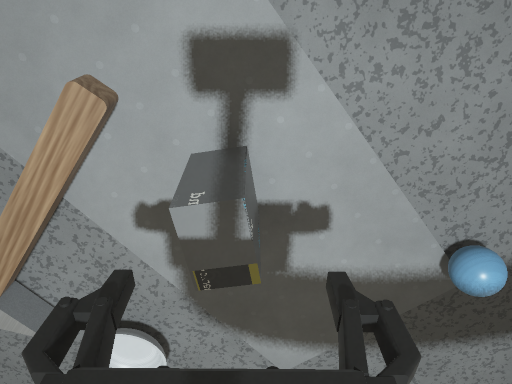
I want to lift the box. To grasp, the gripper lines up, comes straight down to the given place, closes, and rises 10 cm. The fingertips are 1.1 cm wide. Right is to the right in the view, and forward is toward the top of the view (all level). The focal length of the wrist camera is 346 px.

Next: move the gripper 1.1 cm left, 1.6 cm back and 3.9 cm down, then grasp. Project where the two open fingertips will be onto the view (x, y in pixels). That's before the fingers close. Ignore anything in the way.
(140, 251) and (294, 253)

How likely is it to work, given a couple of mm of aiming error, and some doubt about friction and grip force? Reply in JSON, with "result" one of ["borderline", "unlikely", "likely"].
{"result": "unlikely"}
